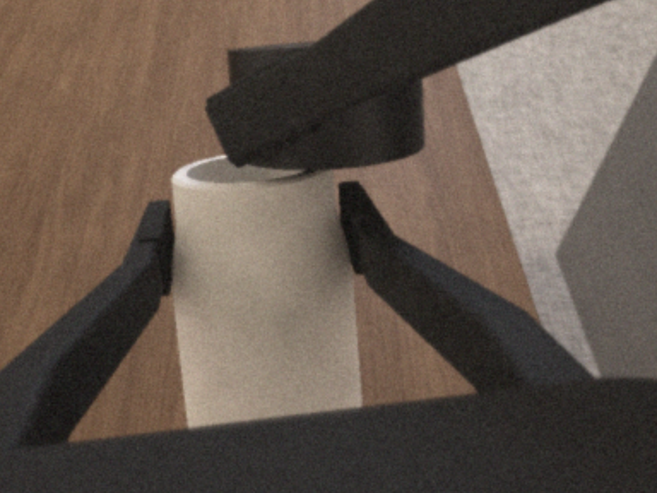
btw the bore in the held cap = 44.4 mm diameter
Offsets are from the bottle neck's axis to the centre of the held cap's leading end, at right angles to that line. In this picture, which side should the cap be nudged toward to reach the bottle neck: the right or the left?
It should be nudged toward the left.

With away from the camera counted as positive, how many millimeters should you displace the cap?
6 mm
